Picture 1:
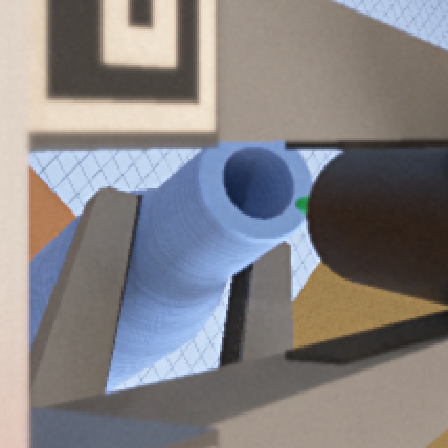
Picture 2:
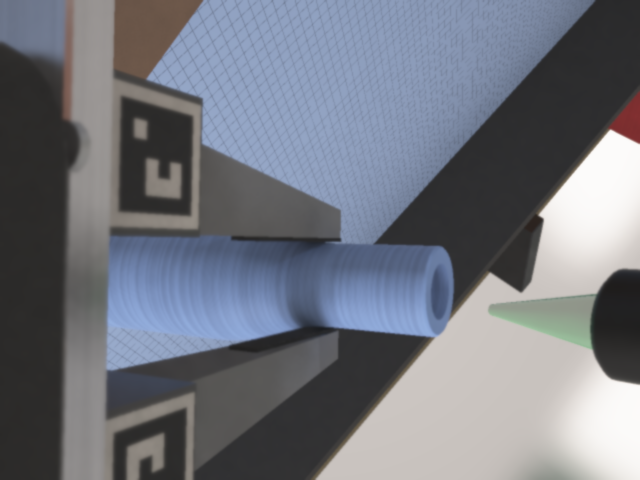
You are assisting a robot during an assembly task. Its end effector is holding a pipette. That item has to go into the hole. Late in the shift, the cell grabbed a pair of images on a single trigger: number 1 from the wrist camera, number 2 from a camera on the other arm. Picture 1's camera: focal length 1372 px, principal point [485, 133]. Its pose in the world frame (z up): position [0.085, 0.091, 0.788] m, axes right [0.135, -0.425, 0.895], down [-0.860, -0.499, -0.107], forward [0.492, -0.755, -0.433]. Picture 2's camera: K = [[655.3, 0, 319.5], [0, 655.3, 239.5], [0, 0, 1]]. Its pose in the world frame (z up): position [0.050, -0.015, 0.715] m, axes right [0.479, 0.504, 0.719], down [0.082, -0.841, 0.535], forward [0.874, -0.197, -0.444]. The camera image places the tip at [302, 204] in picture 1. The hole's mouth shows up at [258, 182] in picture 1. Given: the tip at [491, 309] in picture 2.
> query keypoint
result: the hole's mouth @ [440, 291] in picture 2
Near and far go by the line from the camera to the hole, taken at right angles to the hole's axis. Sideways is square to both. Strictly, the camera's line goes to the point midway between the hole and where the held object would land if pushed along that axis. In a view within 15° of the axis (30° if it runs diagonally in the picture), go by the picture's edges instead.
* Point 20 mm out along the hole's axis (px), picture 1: [329, 128]
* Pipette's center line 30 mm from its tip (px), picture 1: [405, 218]
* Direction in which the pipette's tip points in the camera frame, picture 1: [-0.48, 0.00, 0.88]
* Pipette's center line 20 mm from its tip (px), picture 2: [611, 323]
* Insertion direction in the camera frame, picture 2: [-0.88, -0.02, 0.48]
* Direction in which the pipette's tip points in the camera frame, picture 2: [-0.63, -0.01, 0.77]
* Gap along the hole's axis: 10.8 mm
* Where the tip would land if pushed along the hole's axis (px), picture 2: [428, 304]
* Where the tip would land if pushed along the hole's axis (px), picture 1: [265, 230]
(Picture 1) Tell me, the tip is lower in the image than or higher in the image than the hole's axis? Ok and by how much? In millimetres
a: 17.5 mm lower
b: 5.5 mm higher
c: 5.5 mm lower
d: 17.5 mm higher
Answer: c
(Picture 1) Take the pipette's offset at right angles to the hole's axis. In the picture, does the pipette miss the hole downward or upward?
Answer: It misses downward in the picture.
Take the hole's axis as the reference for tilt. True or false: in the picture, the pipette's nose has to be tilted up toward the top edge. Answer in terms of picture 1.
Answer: False
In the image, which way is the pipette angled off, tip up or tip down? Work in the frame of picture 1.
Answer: Tip up
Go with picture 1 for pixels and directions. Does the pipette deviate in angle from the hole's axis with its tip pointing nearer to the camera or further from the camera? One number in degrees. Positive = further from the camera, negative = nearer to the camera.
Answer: +17
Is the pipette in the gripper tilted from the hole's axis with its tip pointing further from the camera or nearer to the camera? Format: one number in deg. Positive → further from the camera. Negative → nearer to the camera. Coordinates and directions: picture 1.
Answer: +17
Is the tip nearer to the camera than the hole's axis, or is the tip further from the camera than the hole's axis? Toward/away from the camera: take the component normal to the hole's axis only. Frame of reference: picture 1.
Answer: Nearer
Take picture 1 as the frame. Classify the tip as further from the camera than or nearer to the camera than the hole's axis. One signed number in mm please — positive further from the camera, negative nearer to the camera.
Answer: -3.6
